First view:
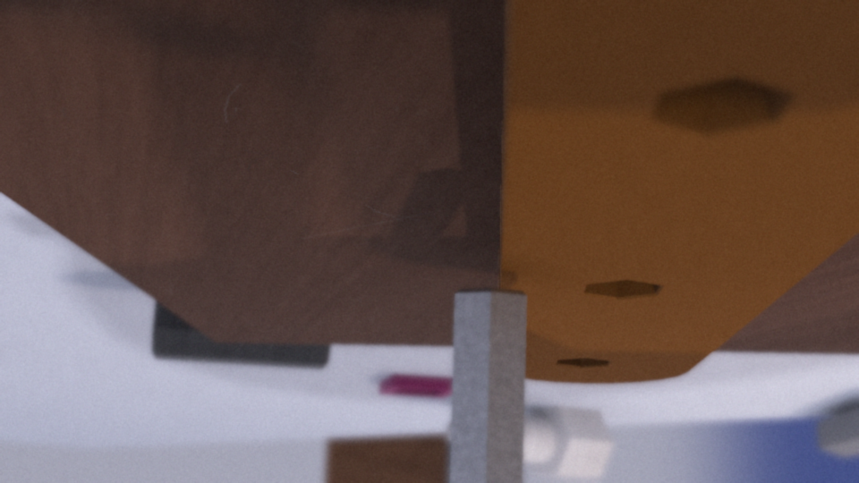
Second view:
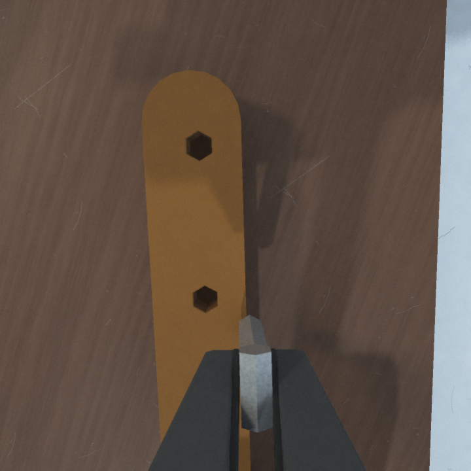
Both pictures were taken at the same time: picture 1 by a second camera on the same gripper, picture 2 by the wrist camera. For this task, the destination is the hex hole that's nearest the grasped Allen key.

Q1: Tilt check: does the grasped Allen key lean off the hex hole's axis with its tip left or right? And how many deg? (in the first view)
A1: right, 1°
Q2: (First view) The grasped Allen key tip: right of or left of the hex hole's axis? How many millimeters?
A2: left, 11.3 mm
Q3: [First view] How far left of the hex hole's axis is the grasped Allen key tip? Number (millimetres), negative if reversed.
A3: +11.3
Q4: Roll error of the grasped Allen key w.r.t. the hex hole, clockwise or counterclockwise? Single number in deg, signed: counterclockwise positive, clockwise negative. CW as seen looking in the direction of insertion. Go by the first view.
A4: 0
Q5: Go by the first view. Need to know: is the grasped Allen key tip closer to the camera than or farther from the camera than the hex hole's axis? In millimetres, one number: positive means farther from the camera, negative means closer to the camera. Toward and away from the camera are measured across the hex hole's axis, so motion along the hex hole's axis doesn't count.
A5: -8.1
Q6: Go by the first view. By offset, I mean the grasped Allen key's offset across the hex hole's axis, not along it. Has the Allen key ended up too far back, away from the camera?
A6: No
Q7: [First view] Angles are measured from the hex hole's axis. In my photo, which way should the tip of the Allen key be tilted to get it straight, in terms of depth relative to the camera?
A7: Away from the camera
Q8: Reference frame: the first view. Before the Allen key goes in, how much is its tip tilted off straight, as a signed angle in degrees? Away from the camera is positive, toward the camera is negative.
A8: -6°
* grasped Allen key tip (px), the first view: [491, 291]
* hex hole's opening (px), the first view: [621, 290]
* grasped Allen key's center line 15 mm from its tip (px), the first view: [486, 474]
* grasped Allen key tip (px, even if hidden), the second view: [249, 326]
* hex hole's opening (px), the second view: [205, 299]
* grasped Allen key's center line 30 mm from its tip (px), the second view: [255, 366]
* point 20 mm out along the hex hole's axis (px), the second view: [197, 326]
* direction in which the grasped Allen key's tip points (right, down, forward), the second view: [0.00, -0.01, 1.00]
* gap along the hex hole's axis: 2.0 mm
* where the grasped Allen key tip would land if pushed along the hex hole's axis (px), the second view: [249, 324]
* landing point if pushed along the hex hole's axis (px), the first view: [491, 268]
